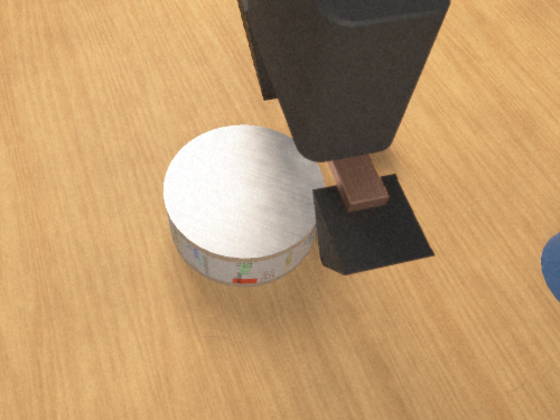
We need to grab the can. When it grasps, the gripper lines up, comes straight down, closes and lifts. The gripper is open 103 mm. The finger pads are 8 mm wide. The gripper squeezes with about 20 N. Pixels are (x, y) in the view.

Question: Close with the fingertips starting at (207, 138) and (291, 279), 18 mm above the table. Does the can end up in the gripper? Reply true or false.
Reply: true
